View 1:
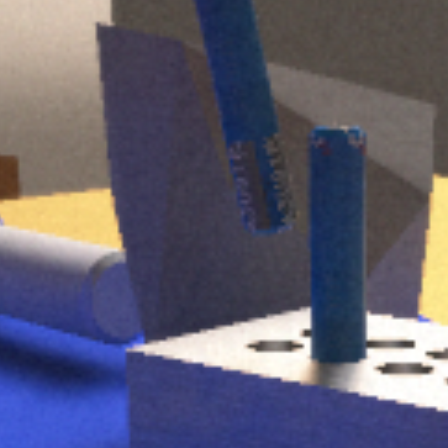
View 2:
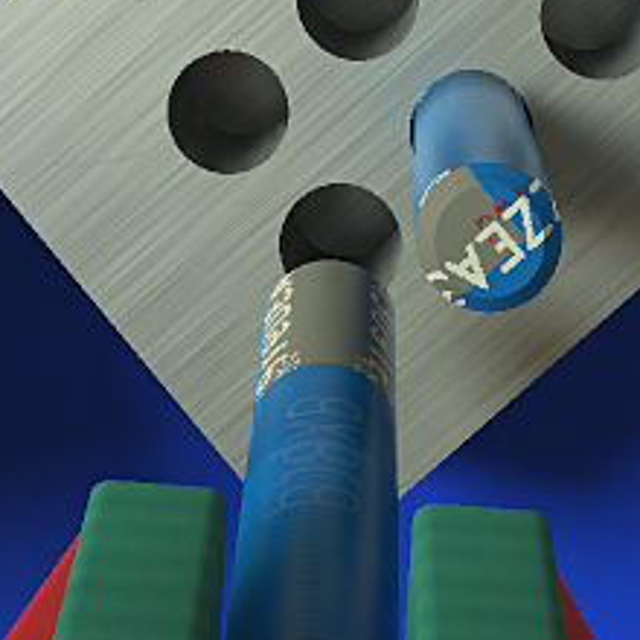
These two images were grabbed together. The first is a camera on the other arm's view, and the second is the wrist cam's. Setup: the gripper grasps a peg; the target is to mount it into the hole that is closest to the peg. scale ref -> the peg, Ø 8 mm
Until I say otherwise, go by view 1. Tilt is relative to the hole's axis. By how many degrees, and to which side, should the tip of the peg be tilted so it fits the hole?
11° to the left

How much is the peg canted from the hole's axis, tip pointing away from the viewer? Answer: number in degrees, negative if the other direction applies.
2

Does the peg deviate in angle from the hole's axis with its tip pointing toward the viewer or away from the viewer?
Away
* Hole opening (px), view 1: (275, 346)
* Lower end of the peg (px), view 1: (272, 230)
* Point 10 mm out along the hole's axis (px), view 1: (274, 279)
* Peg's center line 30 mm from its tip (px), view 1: (228, 21)
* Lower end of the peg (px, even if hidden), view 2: (330, 314)
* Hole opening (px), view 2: (340, 245)
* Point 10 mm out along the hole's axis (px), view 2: (335, 282)
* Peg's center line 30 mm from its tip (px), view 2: (314, 612)
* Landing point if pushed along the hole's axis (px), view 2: (340, 248)
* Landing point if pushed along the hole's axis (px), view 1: (274, 346)
